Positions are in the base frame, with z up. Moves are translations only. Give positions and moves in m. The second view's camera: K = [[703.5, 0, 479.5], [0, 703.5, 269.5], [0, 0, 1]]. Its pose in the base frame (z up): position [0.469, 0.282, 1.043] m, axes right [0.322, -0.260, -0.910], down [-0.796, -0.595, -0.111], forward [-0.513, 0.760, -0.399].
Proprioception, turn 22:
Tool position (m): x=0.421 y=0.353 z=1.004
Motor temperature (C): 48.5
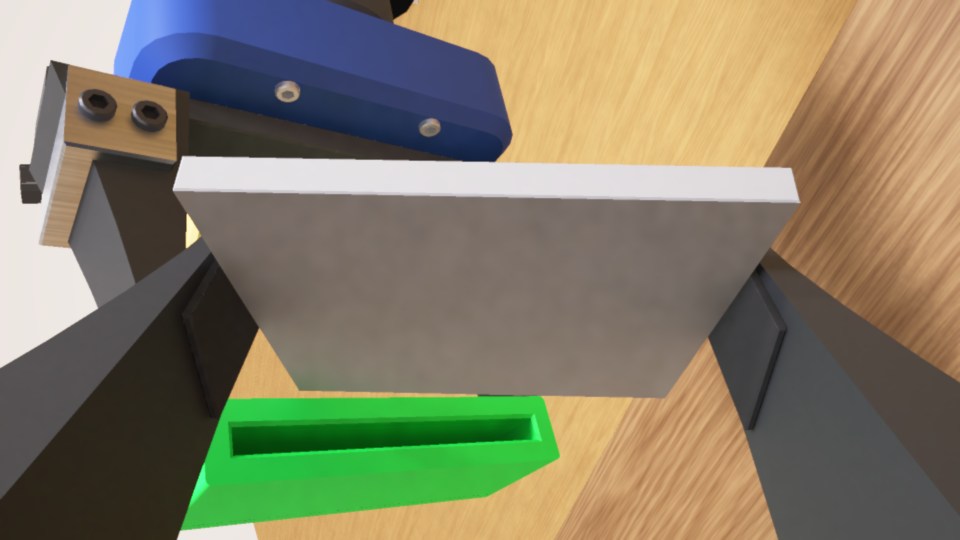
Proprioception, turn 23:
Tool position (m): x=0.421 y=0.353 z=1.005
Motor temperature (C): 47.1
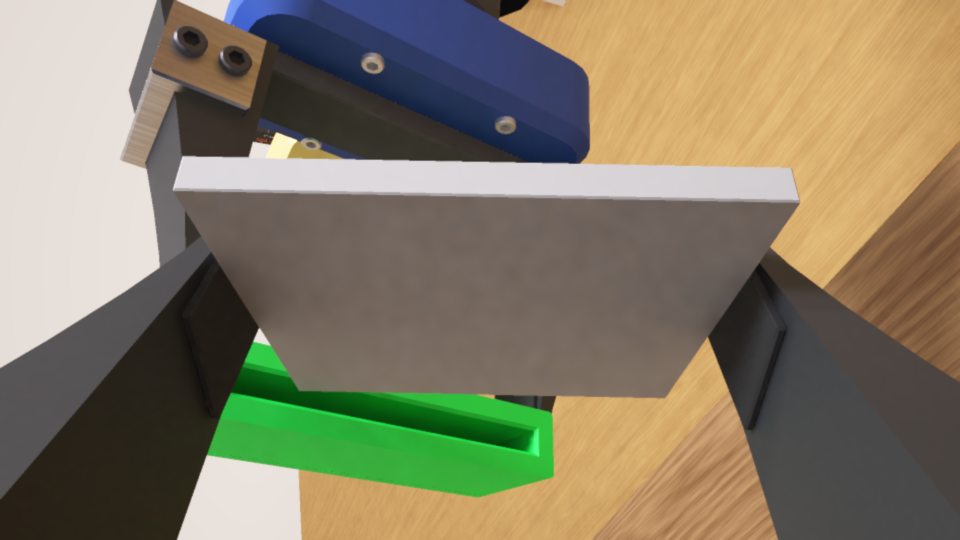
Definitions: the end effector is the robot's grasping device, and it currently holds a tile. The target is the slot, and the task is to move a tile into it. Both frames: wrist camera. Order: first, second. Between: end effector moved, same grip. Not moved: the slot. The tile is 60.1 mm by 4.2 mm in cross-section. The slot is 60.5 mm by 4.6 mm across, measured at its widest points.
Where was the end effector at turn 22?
x=0.421 y=0.353 z=1.004
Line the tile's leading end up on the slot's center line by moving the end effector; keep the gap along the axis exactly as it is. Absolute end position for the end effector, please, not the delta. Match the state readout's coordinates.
x=0.421 y=0.352 z=1.010
